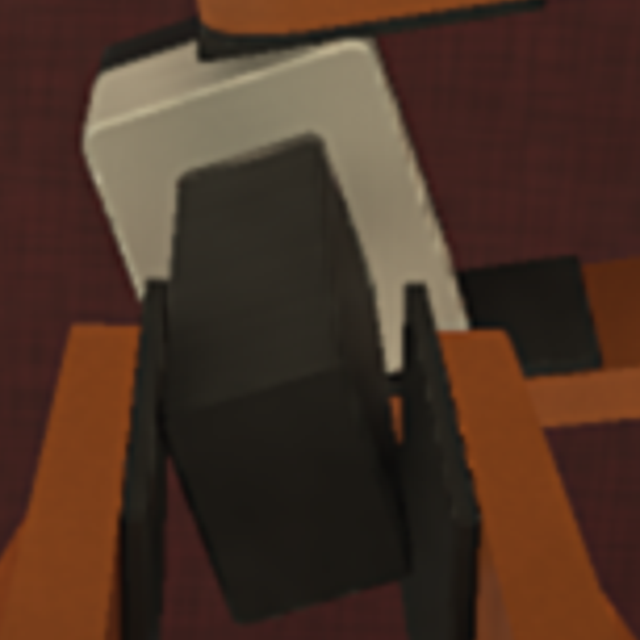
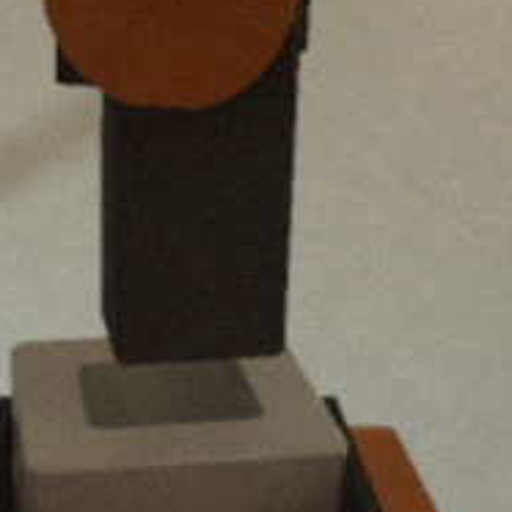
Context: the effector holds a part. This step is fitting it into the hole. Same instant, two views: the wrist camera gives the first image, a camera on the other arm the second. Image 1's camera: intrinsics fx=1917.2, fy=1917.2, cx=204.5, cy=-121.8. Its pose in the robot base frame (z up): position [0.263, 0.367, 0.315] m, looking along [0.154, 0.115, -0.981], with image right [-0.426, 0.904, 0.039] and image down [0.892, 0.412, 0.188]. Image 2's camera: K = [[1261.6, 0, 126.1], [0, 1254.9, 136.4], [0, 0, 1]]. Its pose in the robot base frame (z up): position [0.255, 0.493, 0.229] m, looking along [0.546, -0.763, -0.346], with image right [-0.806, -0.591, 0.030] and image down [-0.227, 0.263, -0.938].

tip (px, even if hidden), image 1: x=277, y=247
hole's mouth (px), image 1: x=278, y=241
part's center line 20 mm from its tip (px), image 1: x=282, y=363
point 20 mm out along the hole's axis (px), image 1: x=283, y=350
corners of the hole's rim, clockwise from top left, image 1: x=171, y=176, x=320, y=128, x=382, y=305, x=237, y=351
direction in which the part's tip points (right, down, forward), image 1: [0.02, -0.22, 0.98]
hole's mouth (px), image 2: x=166, y=390
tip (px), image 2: x=189, y=335
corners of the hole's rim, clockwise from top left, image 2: x=74, y=364, x=235, y=355, x=267, y=418, x=88, y=429
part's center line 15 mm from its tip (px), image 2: x=193, y=187
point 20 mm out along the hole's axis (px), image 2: x=171, y=196
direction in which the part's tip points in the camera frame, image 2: [-0.01, 0.96, 0.29]
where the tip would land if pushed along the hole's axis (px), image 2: x=188, y=391
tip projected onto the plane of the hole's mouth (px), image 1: x=276, y=218

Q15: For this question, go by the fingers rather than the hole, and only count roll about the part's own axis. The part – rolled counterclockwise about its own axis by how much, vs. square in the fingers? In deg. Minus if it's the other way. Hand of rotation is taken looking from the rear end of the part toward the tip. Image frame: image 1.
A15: 20

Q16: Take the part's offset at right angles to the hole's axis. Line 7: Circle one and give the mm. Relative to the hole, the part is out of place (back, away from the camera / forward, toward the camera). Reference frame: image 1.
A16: Forward, toward the camera, 2.1 mm

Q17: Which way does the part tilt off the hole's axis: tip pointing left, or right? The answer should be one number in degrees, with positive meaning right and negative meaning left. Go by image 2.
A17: 0
